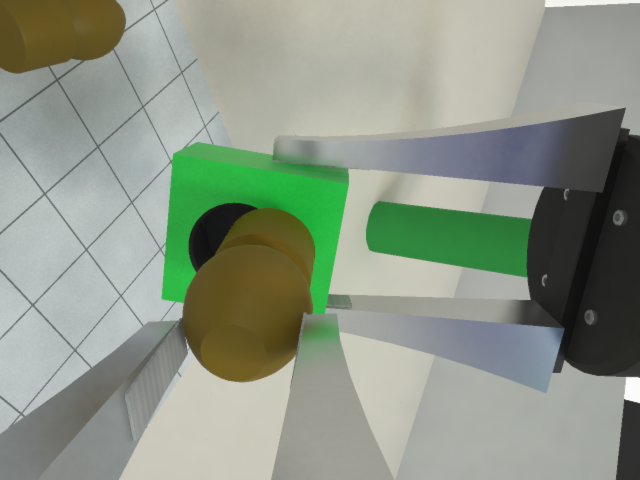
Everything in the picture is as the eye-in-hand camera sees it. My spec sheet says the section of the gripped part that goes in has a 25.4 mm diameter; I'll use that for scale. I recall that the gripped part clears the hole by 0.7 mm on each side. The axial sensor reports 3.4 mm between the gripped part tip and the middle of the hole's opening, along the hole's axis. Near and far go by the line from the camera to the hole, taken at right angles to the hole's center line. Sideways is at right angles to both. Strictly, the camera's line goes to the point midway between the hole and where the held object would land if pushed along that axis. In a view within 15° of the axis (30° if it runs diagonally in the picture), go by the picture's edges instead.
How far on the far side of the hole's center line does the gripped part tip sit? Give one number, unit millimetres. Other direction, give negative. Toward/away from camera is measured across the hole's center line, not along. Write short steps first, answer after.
Tip at (270, 249), hole at (237, 250)
Gap along the axis ≈ 3.4 mm
Pushed straight in, it lands at (272, 245)
Its miss has a component of 20.7 px closer to the camera
Scale that way ≈ 3.23 px/mm
Offset = 20.7 / 3.23 = 6.4 mm
So: -6.4

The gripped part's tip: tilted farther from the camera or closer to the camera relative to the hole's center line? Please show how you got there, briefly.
If it were straight, the gripped part would be seen about 20° from end-on
It's seen about 24° from end-on
Its rear end leans 24 - 20 = 4° farther from the camera, so its tip points closer to the camera
So: Closer

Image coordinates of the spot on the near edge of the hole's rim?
(256, 211)

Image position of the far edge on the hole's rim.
(218, 288)

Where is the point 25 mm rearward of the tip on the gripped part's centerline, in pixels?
(256, 289)

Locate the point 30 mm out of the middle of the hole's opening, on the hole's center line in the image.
(212, 291)

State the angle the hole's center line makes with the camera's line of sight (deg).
22

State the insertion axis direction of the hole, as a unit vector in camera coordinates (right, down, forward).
[0.05, -0.31, 0.95]

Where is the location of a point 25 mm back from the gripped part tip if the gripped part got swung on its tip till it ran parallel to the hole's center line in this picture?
(256, 282)

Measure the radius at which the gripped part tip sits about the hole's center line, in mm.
10.5
